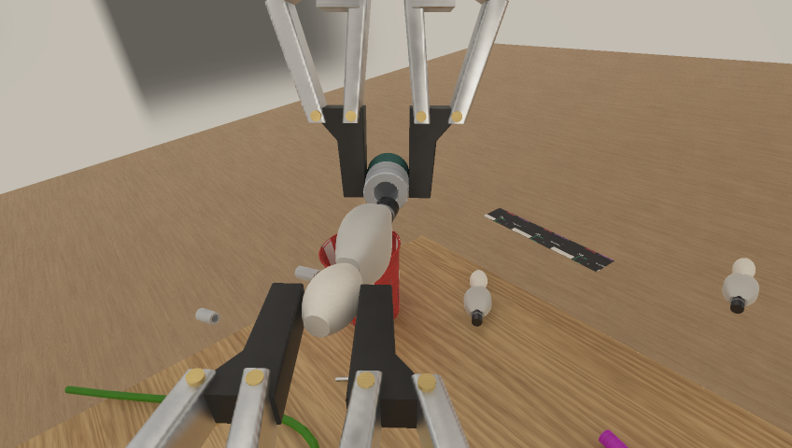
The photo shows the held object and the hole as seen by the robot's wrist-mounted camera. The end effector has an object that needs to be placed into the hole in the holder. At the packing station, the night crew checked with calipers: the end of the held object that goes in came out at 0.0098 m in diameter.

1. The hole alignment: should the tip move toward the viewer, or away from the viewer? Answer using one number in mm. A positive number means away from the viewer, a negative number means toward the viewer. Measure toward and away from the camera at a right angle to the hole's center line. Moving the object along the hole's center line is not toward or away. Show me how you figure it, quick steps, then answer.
Tip at (388,206), hole at (385,193)
Gap along the axis ≈ 8.8 mm
Pushed straight in, it lands at (389,196)
Its miss has a component of 2.7 px away from the viewer
Scale that way ≈ 2.04 px/mm
Offset = 2.7 / 2.04 = 1.3 mm
Answer: -1.3
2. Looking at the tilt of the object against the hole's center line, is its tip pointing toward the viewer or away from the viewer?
Toward
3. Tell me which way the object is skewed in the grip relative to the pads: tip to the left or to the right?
Right
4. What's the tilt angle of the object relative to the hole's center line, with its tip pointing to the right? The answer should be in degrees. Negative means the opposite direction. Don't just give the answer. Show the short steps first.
Tip at (388,206)
50 mm back along its center line: (346,275)
If it were straight, that would be at (380,278)
The difference has a component of 34.3 px to the left
At about 2.98 px/mm, that's 34.3 / 2.98 = 11.5 mm
Its tail end leans asin(11.5 / 50) = 13° that way, so its tip points to the right
Answer: 13
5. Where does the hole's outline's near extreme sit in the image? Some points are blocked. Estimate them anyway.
(387,182)
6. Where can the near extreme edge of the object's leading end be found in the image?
(389,196)
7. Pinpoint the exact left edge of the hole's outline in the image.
(373,192)
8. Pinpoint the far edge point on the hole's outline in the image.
(384,204)
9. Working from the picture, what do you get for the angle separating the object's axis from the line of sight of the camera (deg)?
33
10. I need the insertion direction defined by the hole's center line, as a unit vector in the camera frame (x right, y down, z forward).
[0.03, -0.51, 0.86]
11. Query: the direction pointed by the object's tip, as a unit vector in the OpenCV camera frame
[0.27, -0.50, 0.83]
